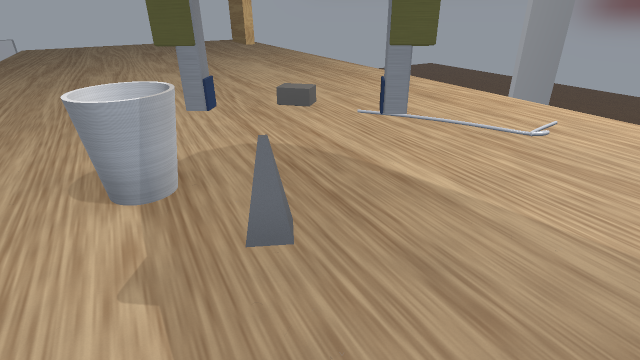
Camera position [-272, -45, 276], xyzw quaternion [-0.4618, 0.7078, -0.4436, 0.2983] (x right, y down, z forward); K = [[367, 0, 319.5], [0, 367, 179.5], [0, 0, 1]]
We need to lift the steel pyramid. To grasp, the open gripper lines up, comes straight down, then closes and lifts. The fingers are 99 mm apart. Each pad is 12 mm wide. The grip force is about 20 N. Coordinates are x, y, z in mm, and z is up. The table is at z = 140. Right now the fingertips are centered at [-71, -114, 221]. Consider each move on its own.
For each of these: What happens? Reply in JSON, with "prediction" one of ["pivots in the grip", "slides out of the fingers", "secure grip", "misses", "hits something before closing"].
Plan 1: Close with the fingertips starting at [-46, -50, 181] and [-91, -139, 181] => {"prediction": "secure grip"}
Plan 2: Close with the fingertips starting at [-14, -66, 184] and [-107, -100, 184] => {"prediction": "slides out of the fingers"}
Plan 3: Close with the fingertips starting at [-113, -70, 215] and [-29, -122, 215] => {"prediction": "misses"}
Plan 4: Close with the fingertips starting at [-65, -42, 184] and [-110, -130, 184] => {"prediction": "misses"}
